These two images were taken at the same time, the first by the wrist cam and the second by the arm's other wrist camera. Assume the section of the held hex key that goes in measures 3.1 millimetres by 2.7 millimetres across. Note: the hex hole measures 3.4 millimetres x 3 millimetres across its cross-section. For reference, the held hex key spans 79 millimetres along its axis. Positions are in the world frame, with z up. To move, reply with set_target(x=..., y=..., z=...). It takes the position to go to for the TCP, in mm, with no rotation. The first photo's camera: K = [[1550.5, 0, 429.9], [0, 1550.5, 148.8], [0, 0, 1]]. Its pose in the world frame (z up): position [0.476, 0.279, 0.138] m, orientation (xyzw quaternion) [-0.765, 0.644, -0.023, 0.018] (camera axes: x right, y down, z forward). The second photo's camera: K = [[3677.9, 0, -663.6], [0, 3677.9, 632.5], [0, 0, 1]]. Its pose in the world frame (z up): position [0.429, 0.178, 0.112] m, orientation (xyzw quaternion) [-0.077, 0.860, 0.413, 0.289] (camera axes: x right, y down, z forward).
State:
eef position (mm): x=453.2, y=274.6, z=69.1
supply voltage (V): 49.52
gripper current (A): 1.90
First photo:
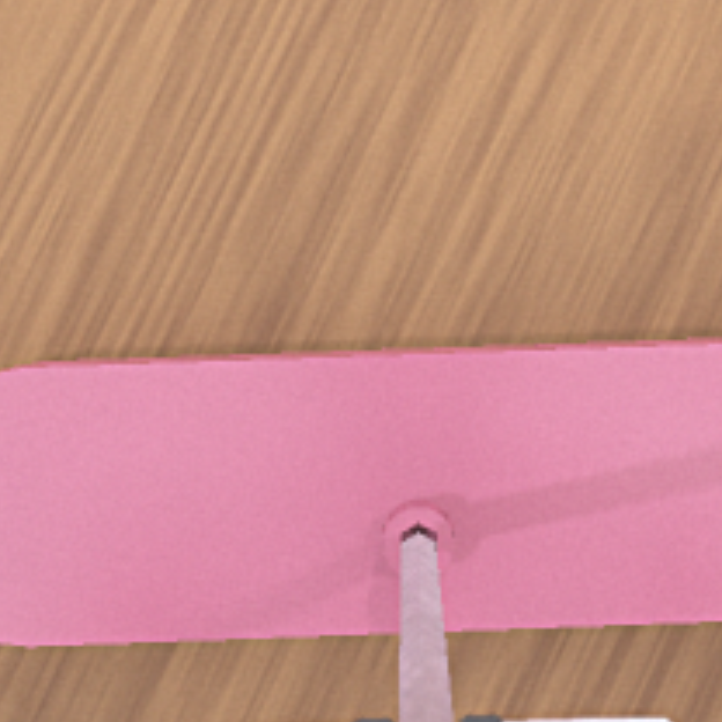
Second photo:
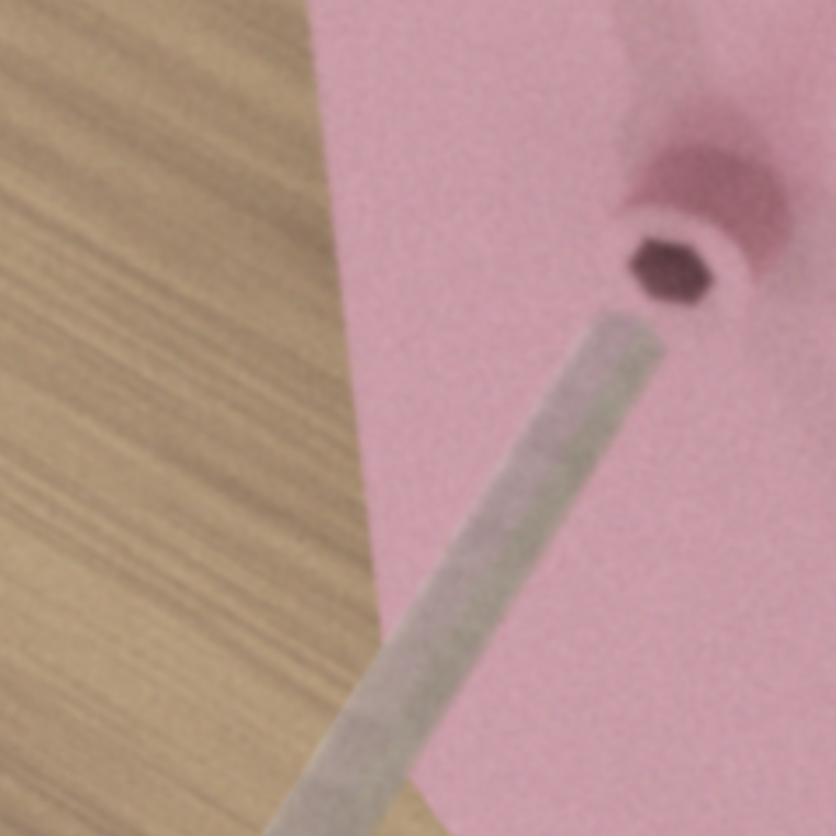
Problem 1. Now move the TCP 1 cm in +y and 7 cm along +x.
set_target(x=523.2, y=284.6, z=69.1)
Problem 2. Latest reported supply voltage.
49.52 V
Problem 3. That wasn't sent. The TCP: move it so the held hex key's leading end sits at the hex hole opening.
set_target(x=453.1, y=274.6, z=65.3)
